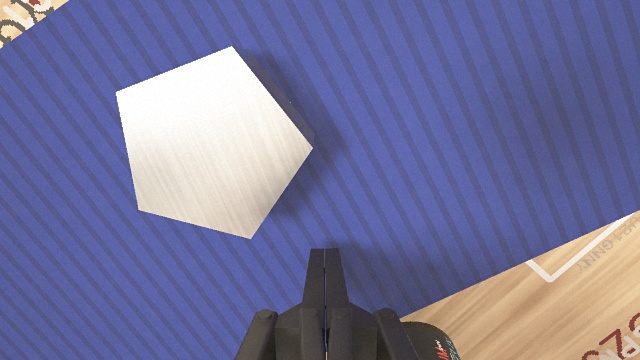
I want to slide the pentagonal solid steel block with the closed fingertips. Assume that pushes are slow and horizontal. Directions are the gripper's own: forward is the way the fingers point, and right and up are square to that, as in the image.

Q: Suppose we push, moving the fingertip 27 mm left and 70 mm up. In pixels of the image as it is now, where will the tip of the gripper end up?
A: [257, 121]

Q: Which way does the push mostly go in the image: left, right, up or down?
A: up

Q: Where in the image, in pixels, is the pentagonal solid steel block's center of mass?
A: [220, 143]

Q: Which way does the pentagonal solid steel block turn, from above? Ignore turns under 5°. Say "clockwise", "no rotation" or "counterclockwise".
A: counterclockwise

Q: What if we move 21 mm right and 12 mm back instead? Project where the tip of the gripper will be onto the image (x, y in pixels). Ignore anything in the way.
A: [371, 281]
